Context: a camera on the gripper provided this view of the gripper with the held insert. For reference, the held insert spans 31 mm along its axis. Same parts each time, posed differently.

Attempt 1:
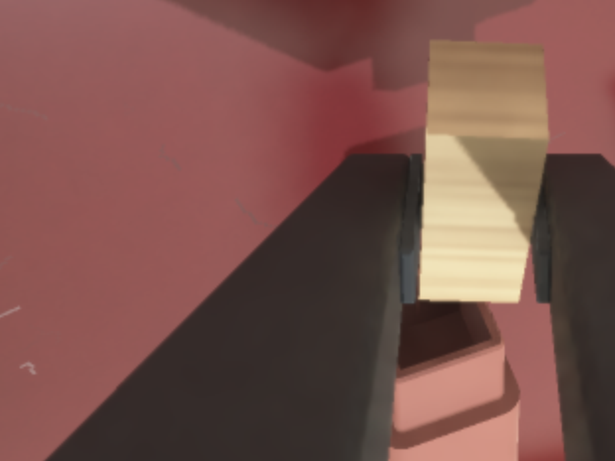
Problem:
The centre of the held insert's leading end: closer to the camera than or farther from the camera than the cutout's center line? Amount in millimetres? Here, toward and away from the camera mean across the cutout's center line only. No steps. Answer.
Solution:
farther, 0.7 mm
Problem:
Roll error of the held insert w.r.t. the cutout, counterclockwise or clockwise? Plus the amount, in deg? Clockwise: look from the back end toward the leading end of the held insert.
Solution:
clockwise, 20°
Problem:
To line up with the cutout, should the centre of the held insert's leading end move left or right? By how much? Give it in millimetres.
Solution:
left, 4.6 mm
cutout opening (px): [431, 314]
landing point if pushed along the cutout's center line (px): [469, 307]

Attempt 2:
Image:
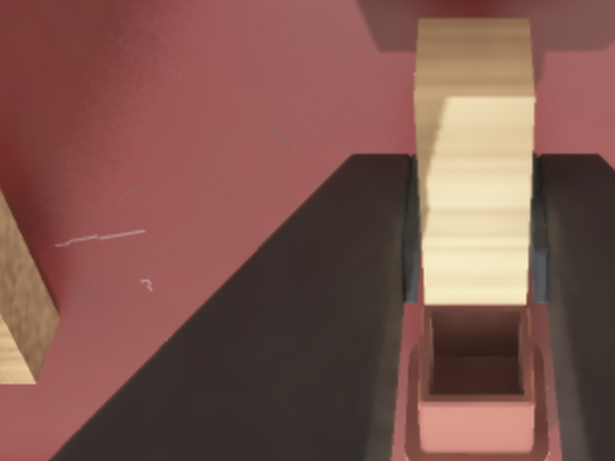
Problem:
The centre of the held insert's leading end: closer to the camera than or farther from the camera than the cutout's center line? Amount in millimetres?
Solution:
0.0 mm
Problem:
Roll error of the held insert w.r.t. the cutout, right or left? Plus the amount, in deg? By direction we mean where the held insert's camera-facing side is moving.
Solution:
0°
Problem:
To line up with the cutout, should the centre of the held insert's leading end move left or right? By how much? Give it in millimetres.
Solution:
0.0 mm
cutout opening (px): [476, 351]
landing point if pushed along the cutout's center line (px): [476, 351]

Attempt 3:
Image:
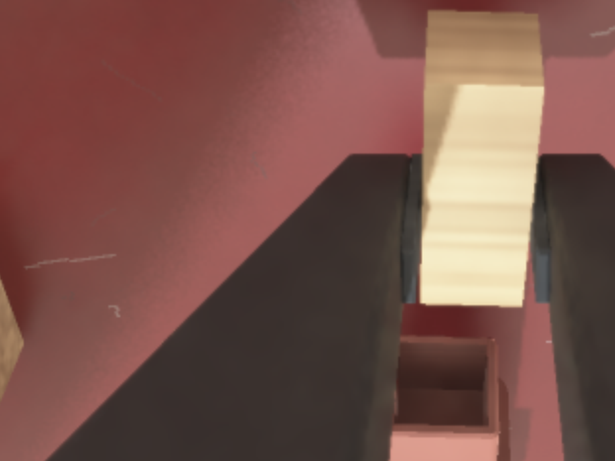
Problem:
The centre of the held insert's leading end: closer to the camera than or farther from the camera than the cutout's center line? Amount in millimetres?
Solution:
farther, 0.2 mm
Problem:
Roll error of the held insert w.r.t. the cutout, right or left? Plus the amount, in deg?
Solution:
0°
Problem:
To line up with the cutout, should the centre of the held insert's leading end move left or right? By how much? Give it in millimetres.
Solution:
left, 2.7 mm
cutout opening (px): [442, 382]
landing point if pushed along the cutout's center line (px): [464, 382]

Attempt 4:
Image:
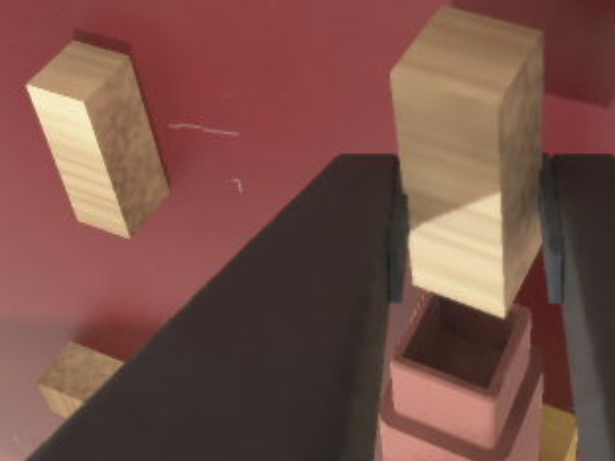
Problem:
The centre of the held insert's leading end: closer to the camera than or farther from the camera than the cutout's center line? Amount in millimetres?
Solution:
closer, 2.4 mm
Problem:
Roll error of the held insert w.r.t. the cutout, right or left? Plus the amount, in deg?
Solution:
left, 2°
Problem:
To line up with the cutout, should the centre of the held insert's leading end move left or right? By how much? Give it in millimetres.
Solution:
left, 2.0 mm
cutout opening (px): [462, 334]
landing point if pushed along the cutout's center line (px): [478, 352]

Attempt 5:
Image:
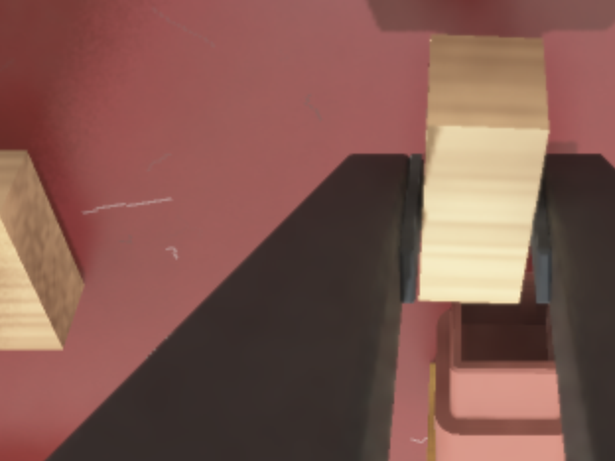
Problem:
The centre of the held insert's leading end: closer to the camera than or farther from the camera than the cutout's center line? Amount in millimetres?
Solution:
closer, 1.9 mm
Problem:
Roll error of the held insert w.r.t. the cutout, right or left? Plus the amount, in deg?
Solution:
0°
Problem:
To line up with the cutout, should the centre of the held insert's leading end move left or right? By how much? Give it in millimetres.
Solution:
right, 4.6 mm
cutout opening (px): [506, 319]
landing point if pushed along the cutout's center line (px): [468, 331]

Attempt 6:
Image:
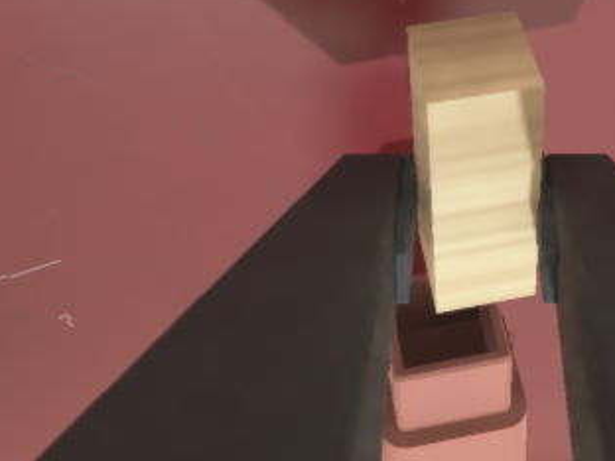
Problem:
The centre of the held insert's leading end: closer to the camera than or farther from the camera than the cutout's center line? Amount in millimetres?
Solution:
closer, 0.5 mm
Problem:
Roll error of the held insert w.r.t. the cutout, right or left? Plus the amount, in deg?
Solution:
0°
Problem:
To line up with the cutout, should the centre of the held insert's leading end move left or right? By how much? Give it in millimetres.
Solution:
left, 3.9 mm
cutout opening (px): [442, 317]
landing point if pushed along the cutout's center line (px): [475, 320]

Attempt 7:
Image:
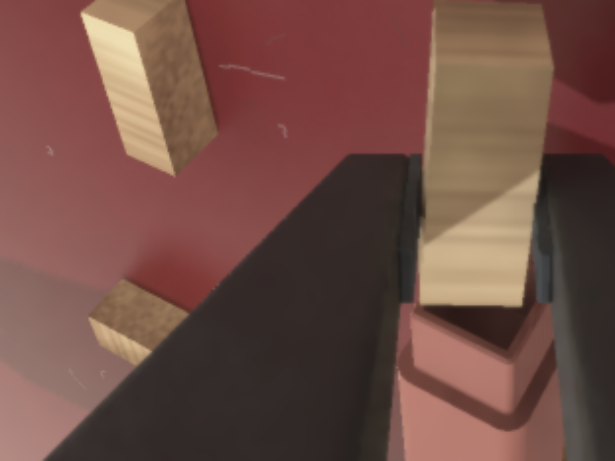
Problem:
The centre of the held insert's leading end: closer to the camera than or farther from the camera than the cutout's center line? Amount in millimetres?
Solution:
closer, 3.6 mm
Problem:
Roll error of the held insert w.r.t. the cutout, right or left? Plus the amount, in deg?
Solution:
right, 31°
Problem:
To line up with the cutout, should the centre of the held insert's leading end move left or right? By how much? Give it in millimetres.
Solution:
right, 2.1 mm
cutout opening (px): [486, 293]
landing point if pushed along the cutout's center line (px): [469, 320]
